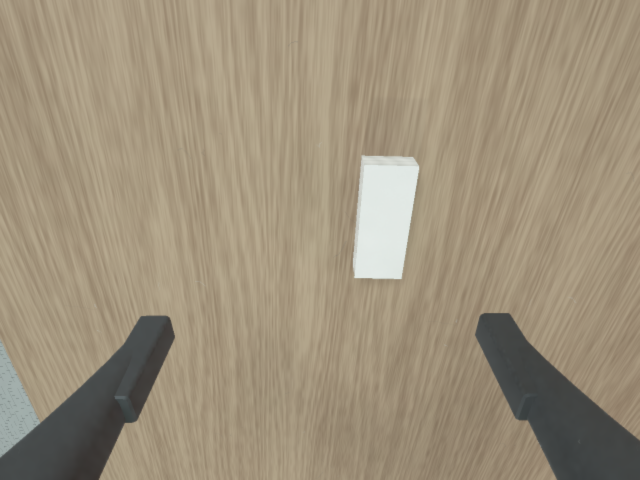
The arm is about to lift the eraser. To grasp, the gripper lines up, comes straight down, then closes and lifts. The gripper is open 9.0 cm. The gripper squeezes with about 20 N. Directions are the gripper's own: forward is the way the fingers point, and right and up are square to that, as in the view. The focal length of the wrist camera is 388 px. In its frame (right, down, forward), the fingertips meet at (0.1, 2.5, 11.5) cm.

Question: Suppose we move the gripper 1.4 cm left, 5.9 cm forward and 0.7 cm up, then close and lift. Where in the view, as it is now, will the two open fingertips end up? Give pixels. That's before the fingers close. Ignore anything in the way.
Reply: (183, 216) and (397, 214)

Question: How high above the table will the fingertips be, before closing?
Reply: 0.6 cm

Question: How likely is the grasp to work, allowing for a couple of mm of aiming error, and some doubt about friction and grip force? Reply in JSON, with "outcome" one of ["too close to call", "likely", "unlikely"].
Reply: {"outcome": "unlikely"}

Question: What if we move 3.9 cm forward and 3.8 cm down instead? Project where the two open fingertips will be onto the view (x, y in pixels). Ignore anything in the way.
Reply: (221, 331) and (428, 330)

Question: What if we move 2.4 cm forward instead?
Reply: (195, 280) and (453, 278)
